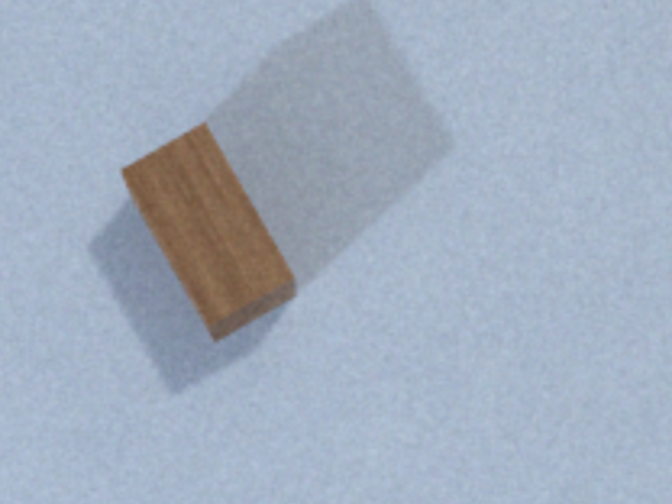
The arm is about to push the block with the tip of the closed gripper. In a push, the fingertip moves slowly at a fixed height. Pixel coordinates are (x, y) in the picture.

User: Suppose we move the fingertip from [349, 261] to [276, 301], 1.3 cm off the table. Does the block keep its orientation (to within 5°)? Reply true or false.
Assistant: false
